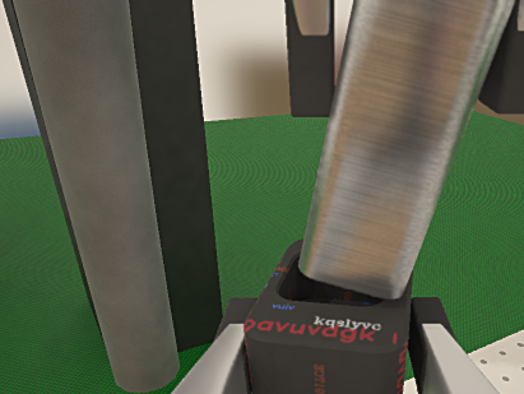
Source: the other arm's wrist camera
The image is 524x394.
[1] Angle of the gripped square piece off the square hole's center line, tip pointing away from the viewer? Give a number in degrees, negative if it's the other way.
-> 4
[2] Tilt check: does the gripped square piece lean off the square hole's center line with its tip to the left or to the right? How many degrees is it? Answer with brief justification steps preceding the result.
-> Tip at (354, 263)
50 mm back along its center line: (410, 70)
If it were straight, that would be at (357, 62)
The difference has a component of 52.2 px to the right
At about 4.6 px/mm, that's 52.2 / 4.6 = 11.3 mm
Its rear end leans asin(11.3 / 50) = 13° that way, so its tip points to the left
Answer: 13° left
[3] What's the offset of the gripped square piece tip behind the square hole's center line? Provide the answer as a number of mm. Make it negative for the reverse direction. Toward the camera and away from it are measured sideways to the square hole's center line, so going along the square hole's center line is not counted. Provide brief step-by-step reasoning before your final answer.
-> Tip at (354, 263), square hole at (335, 275)
Gap along the axis ≈ 5.3 mm
Pushed straight in, it lands at (353, 280)
Its miss has a component of 5.1 px toward the viewer
Scale that way ≈ 1.7 px/mm
Offset = 5.1 / 1.7 = 3.0 mm
Answer: -3.0
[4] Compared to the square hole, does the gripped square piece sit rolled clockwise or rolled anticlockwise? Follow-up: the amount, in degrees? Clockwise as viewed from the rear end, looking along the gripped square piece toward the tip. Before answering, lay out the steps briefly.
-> Across its tip, its midline runs from (307, 251) to (400, 276)
Matched to the square hole, that would run from (308, 250) to (400, 277)
So it's rolled about 2° anticlockwise
Answer: 2° anticlockwise
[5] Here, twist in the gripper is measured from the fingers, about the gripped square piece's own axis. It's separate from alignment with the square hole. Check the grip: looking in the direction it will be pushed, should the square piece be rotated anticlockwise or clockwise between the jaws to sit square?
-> It should be rotated anticlockwise between the jaws.
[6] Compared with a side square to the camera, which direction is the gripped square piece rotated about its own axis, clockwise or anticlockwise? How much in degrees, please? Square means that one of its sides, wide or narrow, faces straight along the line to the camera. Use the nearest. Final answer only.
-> 2° anticlockwise
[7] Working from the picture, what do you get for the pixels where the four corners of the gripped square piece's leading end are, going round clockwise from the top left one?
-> (316, 230), (401, 253), (398, 303), (297, 275)
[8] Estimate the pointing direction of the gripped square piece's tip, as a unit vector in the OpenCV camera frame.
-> [-0.21, 0.78, 0.59]
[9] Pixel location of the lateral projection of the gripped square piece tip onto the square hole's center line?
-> (335, 259)
